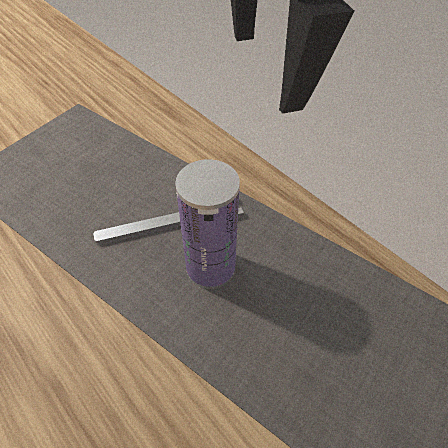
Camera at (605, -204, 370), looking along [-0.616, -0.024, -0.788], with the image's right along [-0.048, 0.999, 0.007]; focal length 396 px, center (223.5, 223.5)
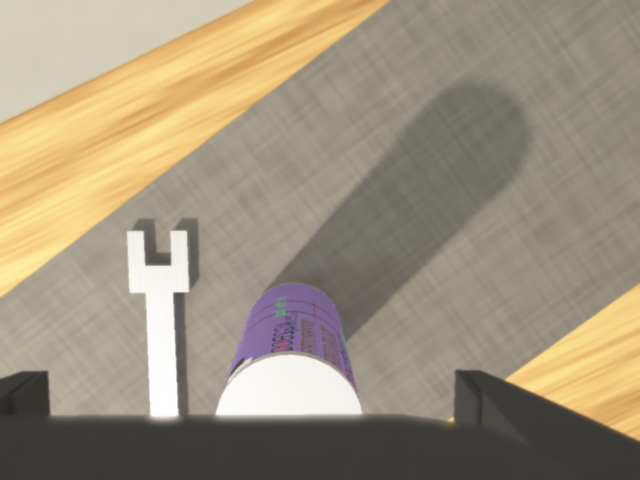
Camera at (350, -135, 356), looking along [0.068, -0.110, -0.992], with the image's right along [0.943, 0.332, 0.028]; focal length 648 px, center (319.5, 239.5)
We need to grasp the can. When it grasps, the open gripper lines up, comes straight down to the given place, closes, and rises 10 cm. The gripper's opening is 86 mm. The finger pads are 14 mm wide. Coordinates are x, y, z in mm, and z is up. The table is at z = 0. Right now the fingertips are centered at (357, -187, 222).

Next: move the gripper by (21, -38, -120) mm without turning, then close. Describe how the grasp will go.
It's held firmly, and lifts cleanly.

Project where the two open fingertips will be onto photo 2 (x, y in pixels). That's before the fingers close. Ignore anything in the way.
(188, 392) and (399, 391)
